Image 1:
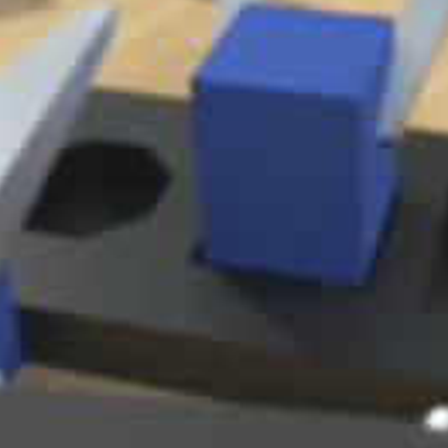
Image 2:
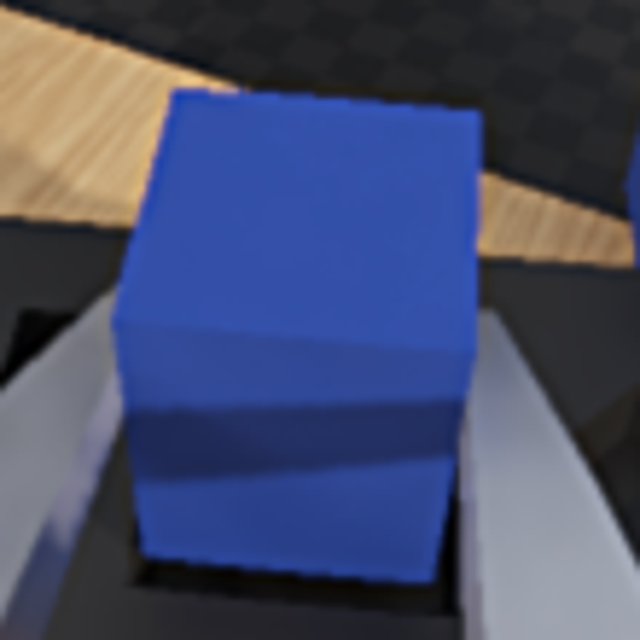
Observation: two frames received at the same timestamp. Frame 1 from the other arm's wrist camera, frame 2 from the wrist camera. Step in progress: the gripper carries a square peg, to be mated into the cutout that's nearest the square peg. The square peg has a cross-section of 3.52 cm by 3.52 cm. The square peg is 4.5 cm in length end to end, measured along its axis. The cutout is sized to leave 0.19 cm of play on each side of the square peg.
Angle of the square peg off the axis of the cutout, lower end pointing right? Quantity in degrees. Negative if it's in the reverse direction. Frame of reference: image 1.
1
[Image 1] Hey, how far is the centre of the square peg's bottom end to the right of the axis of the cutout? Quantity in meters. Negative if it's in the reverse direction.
0.000
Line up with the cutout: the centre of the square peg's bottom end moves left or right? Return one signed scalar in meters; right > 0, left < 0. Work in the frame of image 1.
0.000
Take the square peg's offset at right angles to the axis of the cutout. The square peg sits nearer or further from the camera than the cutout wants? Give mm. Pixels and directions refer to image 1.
Nearer, 2 mm.
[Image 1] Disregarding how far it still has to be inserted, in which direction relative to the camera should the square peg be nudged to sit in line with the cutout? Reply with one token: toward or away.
away
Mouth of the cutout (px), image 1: (302, 218)
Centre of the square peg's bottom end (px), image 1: (303, 221)
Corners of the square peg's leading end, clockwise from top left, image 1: (254, 167), (394, 185), (362, 285), (203, 260)
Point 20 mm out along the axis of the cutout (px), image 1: (300, 144)
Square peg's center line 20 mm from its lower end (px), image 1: (301, 146)
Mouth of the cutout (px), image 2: (306, 465)
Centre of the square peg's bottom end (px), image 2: (301, 453)
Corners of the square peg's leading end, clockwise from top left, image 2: (187, 336), (440, 359), (431, 582), (144, 555)
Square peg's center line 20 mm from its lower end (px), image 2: (304, 357)
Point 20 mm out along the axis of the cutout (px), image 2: (308, 370)
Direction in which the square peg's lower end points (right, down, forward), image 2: [-0.06, 0.71, 0.71]
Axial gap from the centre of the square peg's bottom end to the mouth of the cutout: 0.000 m
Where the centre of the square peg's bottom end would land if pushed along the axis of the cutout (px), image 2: (300, 454)
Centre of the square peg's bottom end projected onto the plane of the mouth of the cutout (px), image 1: (303, 222)
